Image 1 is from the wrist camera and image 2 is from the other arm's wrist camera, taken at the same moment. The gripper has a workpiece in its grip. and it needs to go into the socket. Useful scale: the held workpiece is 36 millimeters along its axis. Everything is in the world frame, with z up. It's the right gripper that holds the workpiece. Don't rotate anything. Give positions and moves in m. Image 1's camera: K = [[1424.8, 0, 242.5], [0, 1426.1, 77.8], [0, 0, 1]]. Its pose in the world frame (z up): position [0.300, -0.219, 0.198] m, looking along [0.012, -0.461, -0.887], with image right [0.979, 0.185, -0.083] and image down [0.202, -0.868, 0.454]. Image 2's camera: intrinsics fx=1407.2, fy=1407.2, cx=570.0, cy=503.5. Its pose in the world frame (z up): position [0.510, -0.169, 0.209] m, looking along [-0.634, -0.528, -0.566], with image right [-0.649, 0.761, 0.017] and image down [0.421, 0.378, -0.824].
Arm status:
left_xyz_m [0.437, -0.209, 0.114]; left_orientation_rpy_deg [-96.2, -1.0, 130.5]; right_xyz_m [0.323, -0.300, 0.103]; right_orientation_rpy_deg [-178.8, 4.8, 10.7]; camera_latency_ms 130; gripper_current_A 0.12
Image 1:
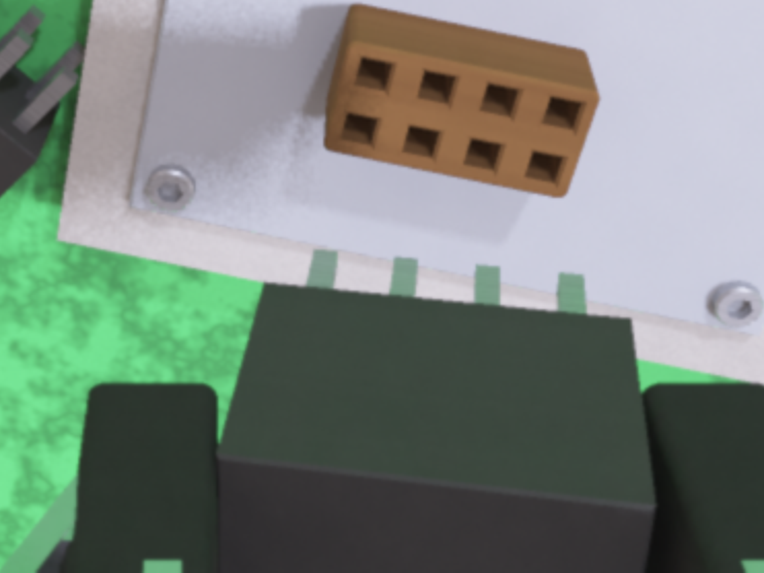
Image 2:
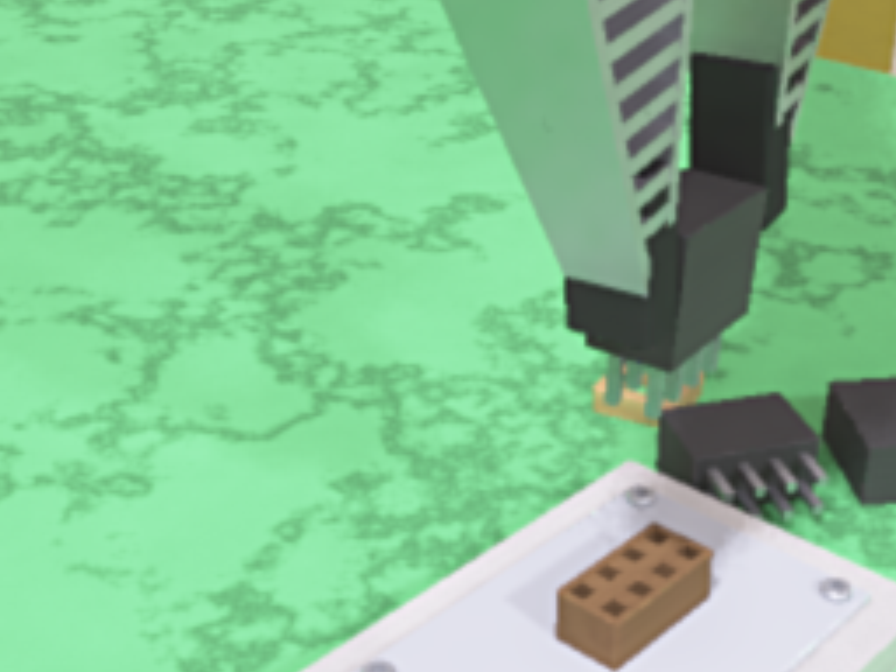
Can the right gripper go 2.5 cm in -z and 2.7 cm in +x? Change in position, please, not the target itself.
[0.027, 0.000, -0.025]
